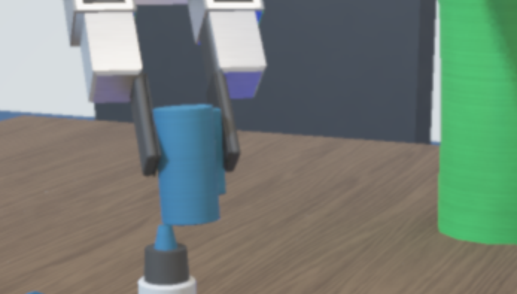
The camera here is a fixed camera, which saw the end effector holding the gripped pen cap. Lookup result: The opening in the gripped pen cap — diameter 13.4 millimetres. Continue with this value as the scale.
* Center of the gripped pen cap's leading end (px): [191, 220]
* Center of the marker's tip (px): [165, 225]
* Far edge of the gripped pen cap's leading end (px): [190, 216]
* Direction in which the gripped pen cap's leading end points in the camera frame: [0.05, 0.97, 0.24]
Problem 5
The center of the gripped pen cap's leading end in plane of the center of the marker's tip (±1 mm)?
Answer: Yes
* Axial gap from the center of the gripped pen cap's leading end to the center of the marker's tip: 1 mm
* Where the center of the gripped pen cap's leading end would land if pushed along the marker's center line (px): [191, 223]
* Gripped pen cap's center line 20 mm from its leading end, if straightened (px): [189, 147]
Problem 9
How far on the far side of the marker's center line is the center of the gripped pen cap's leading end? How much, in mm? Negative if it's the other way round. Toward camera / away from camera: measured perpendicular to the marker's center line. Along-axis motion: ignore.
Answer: 2
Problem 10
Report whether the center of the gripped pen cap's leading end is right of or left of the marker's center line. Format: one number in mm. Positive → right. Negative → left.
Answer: 7
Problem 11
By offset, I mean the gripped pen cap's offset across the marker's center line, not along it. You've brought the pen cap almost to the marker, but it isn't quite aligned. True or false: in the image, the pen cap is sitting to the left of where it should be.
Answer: False
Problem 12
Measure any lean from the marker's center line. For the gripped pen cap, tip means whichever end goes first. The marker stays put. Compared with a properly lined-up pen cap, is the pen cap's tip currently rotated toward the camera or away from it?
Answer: The tip is rotated 4° toward the camera.
